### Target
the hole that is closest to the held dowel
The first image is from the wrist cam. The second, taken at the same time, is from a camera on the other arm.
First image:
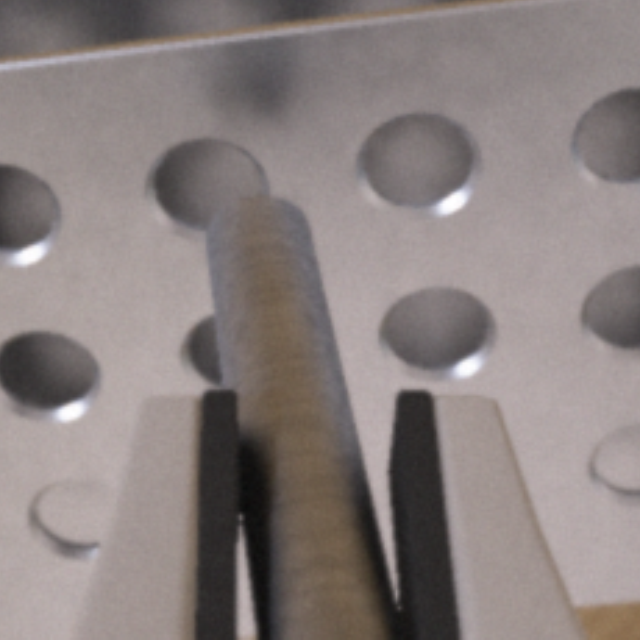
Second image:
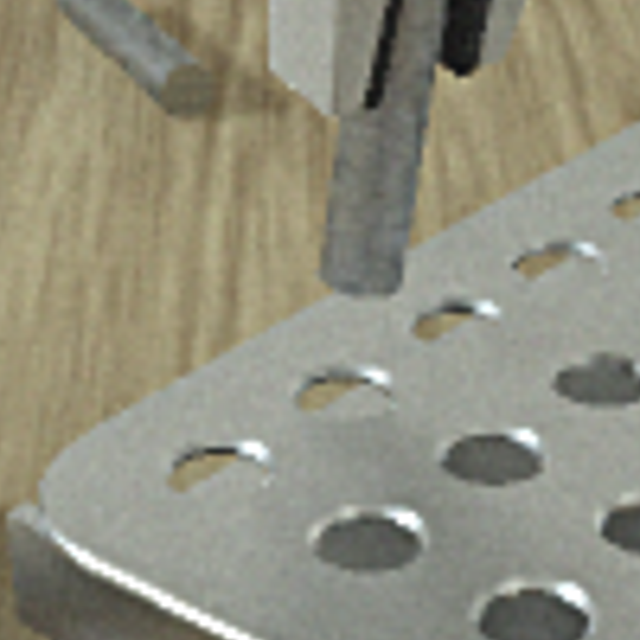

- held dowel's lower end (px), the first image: (257, 237)
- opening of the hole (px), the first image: (207, 191)
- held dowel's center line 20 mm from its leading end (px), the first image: (290, 415)
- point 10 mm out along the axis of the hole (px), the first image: (202, 257)
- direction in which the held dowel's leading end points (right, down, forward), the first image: [-0.11, -0.48, 0.87]
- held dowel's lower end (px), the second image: (359, 278)
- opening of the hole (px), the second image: (343, 391)
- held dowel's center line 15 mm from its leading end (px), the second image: (379, 150)
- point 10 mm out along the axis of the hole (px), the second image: (343, 309)
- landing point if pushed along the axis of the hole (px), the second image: (359, 367)
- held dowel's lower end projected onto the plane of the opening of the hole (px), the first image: (258, 166)
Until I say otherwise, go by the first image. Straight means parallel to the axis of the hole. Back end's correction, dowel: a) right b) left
b
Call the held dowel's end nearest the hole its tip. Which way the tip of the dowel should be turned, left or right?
It should be turned to the right.
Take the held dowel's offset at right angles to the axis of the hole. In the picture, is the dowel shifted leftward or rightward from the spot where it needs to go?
It's shifted rightward.
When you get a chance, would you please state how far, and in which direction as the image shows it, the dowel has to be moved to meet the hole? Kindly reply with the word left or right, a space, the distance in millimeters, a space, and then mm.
left 5 mm
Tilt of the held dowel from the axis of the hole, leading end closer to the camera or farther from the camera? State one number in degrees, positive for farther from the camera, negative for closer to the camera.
-3.5
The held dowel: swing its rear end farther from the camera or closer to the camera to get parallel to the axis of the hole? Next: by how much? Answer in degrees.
3.5 degrees closer
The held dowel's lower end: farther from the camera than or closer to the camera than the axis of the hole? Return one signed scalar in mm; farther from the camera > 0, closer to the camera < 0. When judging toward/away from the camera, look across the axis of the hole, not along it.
-3
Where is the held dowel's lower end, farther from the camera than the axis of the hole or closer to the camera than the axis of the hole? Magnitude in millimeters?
3 mm closer
